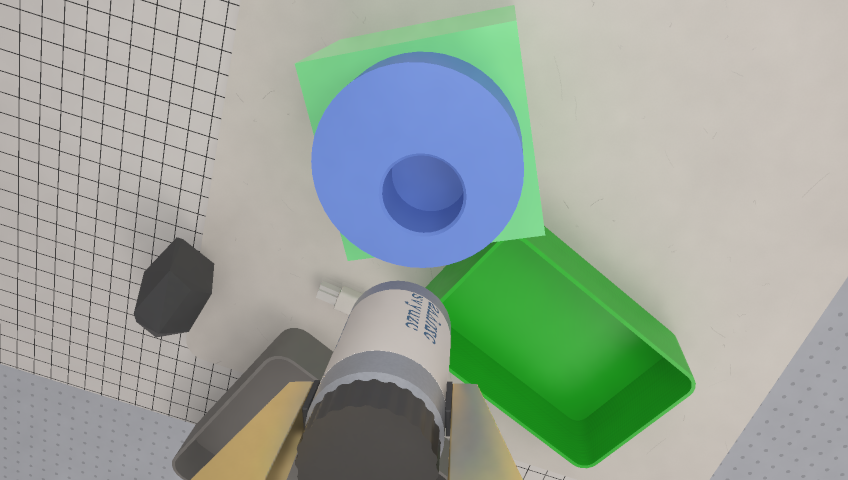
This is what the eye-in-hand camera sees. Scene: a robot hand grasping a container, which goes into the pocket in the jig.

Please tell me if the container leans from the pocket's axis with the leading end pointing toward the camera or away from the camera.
away
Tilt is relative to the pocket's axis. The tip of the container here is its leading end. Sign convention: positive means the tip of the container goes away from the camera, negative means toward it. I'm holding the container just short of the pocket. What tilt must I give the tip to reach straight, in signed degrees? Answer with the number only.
-7
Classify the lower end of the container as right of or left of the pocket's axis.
right
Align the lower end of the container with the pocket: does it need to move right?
no
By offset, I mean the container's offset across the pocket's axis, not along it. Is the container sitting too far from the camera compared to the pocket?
Yes
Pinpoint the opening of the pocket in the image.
[422, 196]
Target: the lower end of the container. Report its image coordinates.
[400, 326]
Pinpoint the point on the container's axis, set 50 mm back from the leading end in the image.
[382, 401]
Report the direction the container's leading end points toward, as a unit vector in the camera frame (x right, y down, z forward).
[0.07, -0.30, 0.95]
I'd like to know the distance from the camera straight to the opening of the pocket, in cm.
30.0 cm
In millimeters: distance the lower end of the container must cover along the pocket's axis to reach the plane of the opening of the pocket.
85 mm
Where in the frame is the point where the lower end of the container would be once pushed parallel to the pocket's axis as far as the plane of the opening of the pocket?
[427, 232]
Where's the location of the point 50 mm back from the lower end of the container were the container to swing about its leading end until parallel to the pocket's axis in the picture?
[373, 418]
